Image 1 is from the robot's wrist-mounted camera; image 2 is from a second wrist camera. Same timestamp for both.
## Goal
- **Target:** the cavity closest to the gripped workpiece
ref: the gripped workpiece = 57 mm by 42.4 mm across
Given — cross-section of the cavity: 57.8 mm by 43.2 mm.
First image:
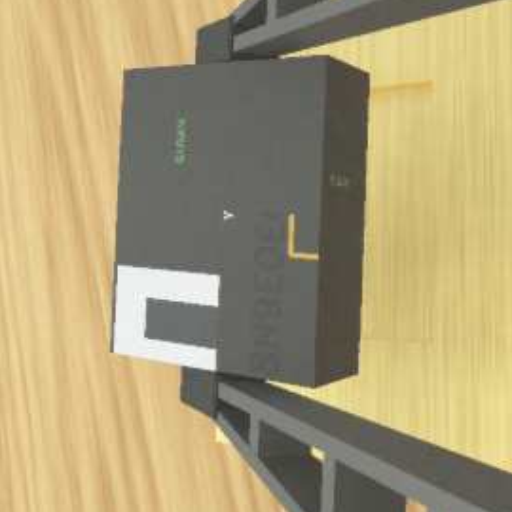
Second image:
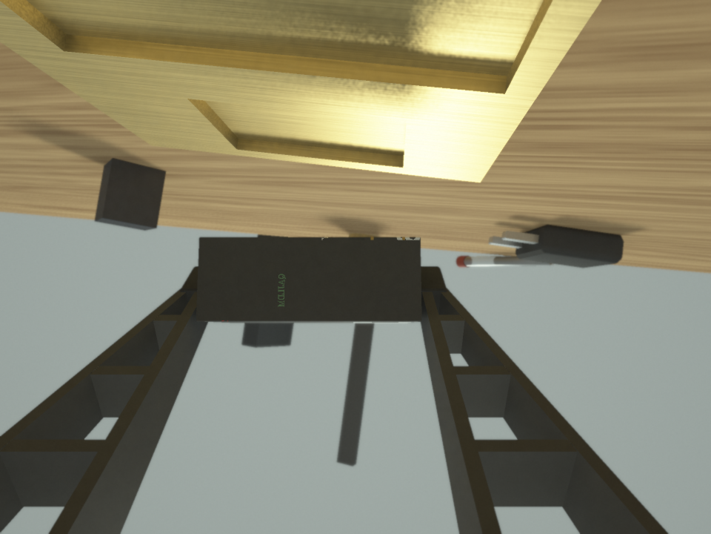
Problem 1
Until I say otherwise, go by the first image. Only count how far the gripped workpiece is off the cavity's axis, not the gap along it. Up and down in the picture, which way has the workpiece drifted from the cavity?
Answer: Down

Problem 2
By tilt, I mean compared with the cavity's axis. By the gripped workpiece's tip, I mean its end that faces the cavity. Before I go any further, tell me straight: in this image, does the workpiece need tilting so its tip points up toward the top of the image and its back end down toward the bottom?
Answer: No

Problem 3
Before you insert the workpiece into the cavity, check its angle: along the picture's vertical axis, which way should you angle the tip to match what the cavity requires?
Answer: Down

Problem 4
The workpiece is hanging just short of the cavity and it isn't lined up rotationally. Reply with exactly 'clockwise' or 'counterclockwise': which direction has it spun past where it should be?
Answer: clockwise

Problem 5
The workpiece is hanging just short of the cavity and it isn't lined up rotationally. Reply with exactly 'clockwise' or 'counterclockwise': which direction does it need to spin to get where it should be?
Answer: counterclockwise

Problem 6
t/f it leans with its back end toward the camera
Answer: true

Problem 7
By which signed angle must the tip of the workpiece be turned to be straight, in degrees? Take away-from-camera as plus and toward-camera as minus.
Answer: -4°
